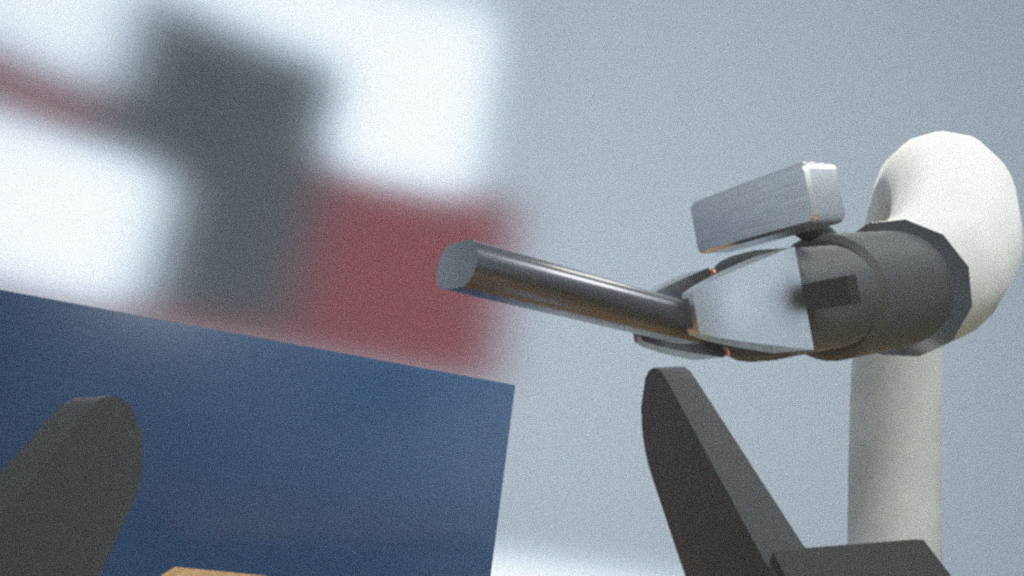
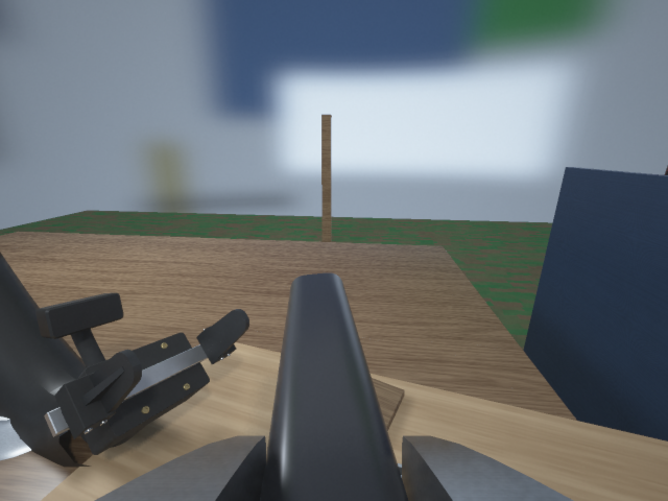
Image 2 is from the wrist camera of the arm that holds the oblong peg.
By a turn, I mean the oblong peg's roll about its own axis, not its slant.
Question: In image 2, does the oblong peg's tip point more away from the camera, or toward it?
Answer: away
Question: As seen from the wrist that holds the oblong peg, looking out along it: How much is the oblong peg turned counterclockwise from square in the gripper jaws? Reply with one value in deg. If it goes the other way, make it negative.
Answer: 4.5
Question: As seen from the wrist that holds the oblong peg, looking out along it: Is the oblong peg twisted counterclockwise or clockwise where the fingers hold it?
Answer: counterclockwise
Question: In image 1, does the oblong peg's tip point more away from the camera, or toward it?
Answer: toward
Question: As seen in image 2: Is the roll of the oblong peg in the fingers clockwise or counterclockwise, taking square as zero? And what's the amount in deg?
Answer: counterclockwise, 4.5 deg
